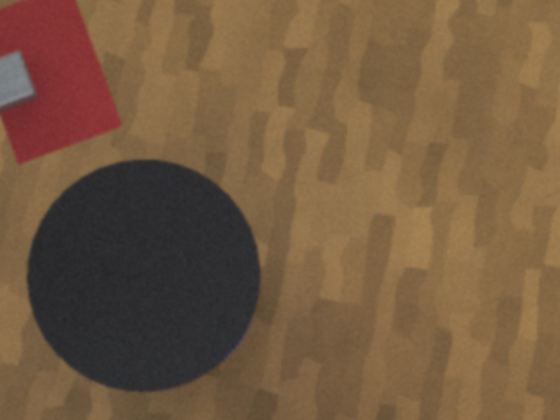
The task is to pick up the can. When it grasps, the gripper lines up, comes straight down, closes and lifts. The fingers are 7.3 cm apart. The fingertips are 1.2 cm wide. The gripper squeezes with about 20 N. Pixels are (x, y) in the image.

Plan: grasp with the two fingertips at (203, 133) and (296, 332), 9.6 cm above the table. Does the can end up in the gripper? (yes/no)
no
